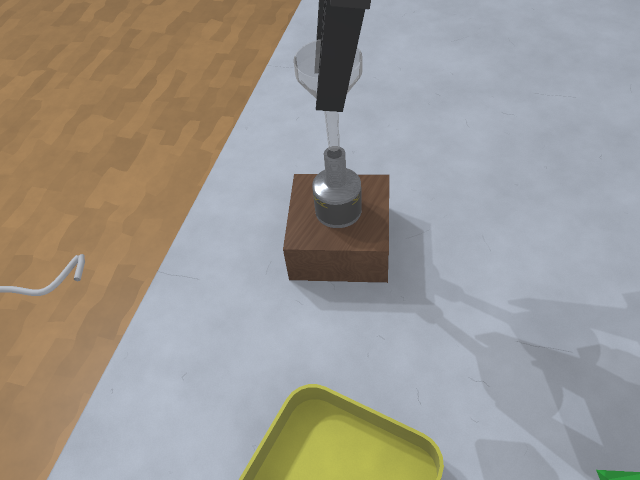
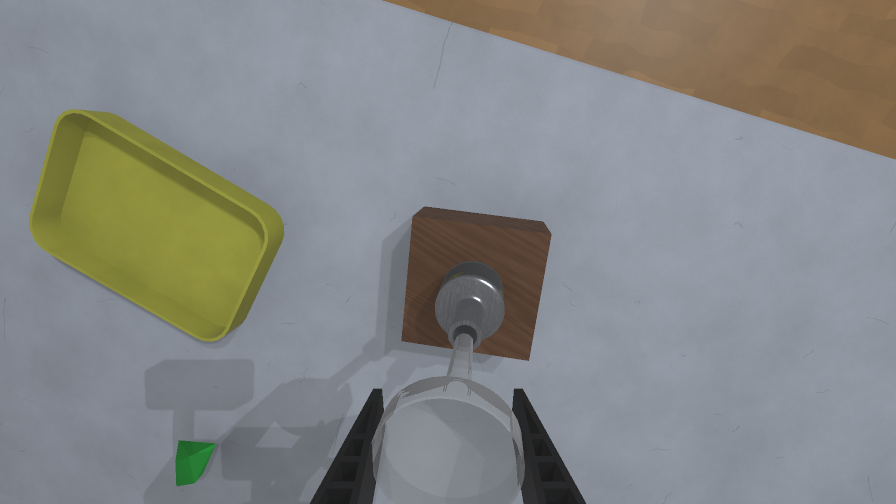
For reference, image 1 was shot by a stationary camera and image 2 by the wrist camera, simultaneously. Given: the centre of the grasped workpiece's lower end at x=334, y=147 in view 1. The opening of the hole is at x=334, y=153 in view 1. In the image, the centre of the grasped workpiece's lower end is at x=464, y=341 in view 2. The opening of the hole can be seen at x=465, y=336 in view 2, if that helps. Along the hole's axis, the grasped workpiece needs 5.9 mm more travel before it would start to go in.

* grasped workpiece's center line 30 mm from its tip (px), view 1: x=331, y=115
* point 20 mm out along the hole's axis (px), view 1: x=333, y=133
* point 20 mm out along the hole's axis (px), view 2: x=461, y=356
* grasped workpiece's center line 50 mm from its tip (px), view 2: x=454, y=407
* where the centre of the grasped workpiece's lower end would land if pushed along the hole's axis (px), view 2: x=465, y=336
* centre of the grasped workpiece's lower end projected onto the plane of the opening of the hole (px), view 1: x=334, y=153
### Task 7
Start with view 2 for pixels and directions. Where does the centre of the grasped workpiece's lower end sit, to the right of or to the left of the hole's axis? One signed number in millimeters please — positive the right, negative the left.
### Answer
0.1
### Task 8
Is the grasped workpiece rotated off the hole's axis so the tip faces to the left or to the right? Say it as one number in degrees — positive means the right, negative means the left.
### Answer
0
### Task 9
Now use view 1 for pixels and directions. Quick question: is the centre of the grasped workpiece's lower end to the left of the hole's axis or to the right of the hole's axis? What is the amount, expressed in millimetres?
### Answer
left, 0.1 mm
